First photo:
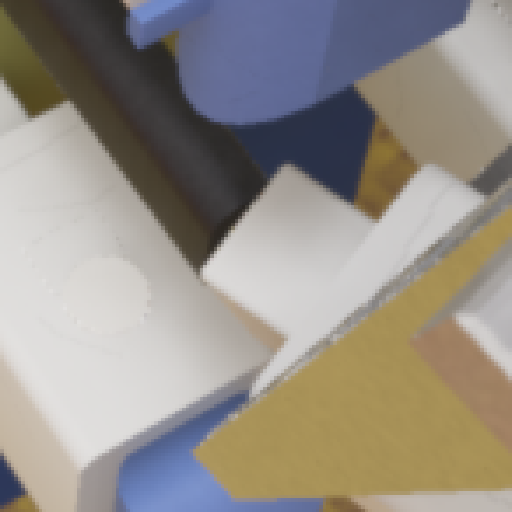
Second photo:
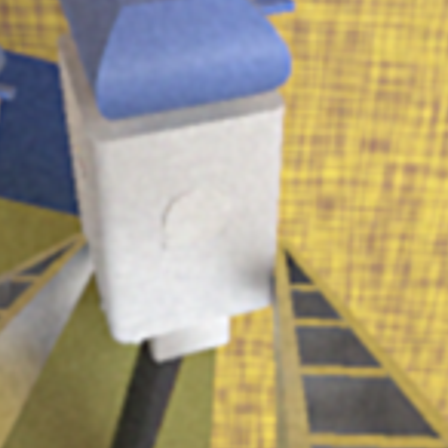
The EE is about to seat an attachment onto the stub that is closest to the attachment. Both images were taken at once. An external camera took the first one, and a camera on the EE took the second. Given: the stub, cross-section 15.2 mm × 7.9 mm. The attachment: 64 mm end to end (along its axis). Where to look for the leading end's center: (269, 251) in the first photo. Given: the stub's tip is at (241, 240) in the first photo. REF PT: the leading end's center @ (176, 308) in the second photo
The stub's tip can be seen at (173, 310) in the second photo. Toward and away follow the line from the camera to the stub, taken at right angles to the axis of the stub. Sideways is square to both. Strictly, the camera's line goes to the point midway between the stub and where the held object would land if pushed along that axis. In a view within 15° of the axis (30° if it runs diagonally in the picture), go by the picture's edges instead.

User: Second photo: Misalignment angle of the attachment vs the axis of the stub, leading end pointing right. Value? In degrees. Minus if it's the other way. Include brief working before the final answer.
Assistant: Leading end at (176, 308)
50 mm back along its center line: (164, 63)
If it were straight, that would be at (257, 49)
The difference has a component of 82.0 px left
At about 7.09 px/mm, that's 82.0 / 7.09 = 11.6 mm
Its back end leans asin(11.6 / 50) = 13° that way, so its leading end points right
=> +13

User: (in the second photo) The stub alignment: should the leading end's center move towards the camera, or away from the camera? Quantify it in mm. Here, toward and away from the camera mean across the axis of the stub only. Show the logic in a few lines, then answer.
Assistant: The second photo: leading end at (176, 308), stub at (173, 310)
The first photo: leading end at (269, 251), stub at (241, 240)
Let g be the gap along the axis, d the offset away from the second photo's camera, and s the offset to the right in the second photo
s ≈ 0.4 mm
In the second photo it looks 0.4 mm out along the axis: 0.77 g + 0.63 d = 0.4
In the first photo it looks 2.3 mm out along the axis: 0.94 g + 0.3 d - 0.15 s = 2.3
Solving: g = 3.8 mm, d = -4.0 mm
=> away, 4.0 mm

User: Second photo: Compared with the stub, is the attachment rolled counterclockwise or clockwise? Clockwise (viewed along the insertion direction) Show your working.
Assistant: Across its leading end, its midline runs from (140, 317) to (211, 300)
Matched to the stub, that would run from (140, 307) to (213, 309)
So it's rolled about 21° counterclockwise
=> counterclockwise

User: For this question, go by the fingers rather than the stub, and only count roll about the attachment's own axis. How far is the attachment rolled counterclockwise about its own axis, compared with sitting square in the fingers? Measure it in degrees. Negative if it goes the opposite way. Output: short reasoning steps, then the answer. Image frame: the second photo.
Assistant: Across its leading end, its midline runs from (140, 317) to (211, 300)
Square in the fingers, that would run from (140, 307) to (213, 309)
So it's rolled about 21° counterclockwise
=> +21

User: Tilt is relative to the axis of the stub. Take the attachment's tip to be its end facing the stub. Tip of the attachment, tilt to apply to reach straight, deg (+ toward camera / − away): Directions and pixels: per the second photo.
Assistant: 11°

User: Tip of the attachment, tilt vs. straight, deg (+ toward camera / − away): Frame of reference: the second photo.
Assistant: -11°

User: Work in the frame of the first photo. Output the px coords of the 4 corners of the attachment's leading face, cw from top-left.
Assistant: (285, 159), (338, 230), (254, 338), (196, 274)

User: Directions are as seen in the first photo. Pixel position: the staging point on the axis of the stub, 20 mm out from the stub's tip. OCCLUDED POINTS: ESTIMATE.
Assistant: (371, 414)

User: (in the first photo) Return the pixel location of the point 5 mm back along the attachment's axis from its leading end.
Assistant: (313, 282)

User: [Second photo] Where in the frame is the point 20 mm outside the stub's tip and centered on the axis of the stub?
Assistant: (201, 220)

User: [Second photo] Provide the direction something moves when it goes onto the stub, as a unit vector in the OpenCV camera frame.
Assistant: [-0.28, 0.85, 0.46]

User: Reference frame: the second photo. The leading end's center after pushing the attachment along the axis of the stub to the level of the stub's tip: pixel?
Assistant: (171, 325)

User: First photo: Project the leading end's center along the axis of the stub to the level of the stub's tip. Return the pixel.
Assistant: (245, 219)
